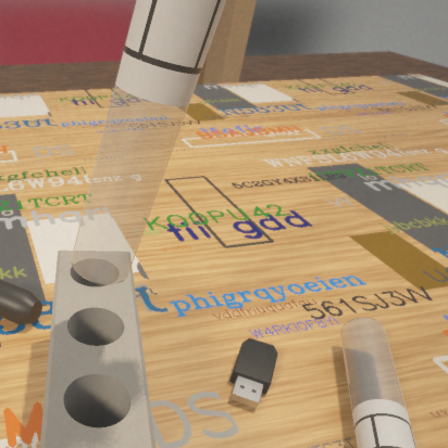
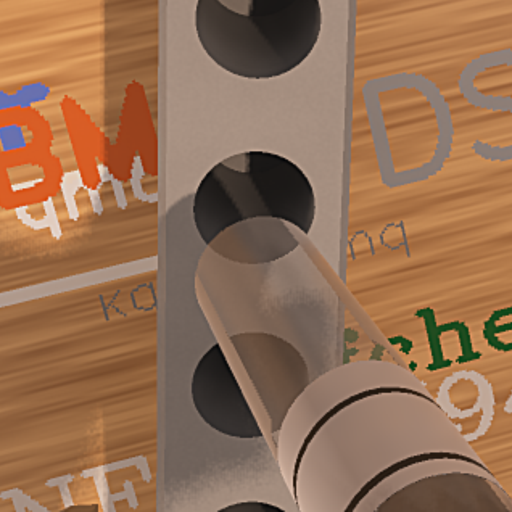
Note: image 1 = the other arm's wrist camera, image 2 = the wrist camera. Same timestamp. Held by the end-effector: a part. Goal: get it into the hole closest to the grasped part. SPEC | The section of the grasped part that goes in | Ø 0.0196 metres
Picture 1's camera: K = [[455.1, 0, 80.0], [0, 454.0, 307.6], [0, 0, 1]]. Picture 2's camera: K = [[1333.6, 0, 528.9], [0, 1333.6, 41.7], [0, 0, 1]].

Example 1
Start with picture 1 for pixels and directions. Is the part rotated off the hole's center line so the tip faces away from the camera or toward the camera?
Toward

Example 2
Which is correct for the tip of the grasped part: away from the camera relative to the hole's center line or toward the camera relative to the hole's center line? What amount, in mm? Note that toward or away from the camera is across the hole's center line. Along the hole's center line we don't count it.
Toward, 1.1 mm

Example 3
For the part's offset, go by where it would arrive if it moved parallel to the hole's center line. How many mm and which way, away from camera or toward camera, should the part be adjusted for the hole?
1.1 mm away from the camera.

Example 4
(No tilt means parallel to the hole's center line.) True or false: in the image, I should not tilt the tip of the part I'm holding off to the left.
True

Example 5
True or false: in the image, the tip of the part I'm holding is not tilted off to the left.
False

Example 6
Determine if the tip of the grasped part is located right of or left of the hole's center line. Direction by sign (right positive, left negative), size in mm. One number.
0.1
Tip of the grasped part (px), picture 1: (99, 268)
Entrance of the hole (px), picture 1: (95, 325)
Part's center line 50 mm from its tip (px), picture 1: (146, 114)
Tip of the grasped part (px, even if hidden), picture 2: (256, 273)
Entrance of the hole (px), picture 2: (254, 208)
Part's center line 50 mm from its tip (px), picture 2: (345, 416)
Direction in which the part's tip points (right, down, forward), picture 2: [-0.40, -0.20, 0.89]
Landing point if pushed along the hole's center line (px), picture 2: (255, 214)
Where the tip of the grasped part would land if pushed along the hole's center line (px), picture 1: (96, 327)
